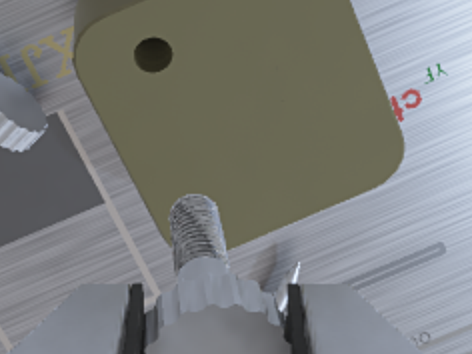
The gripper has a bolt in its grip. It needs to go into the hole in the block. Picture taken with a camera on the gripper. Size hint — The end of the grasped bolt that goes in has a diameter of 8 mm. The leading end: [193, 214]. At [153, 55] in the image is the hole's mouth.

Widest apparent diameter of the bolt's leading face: 49 px
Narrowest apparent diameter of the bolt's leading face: 42 px
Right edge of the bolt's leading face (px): [217, 210]
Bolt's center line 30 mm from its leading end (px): [213, 343]
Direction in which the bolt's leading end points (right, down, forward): [-0.11, -0.29, 0.95]
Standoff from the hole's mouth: 60 mm
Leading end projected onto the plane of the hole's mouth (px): [166, 51]
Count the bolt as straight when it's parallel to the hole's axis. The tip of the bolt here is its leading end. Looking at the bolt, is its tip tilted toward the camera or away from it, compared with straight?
away
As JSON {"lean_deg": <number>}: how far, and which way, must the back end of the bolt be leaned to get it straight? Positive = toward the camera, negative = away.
{"lean_deg": -3}
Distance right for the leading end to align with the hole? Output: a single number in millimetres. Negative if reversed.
-3
